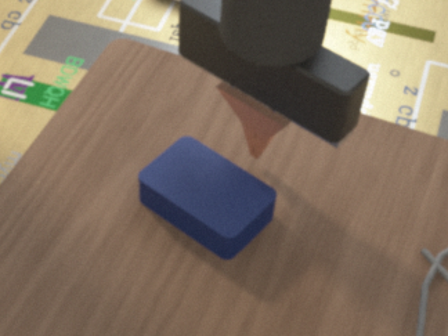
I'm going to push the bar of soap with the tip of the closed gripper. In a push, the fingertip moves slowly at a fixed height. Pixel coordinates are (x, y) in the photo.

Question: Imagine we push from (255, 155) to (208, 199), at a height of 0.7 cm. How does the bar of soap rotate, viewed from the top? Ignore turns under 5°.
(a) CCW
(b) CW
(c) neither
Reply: c
